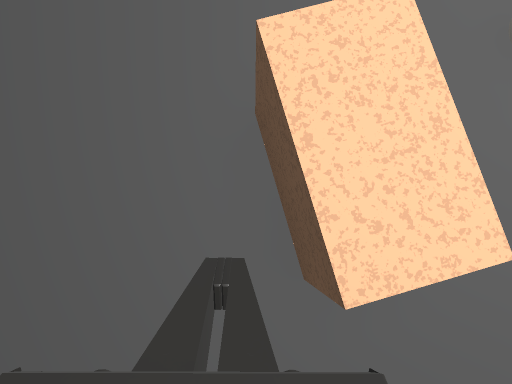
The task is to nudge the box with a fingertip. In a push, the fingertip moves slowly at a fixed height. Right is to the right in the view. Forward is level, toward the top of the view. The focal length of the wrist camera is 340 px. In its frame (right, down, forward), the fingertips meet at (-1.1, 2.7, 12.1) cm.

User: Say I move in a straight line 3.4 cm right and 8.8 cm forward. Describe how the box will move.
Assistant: It slides, and turns clockwise by about 25° (seen from above).
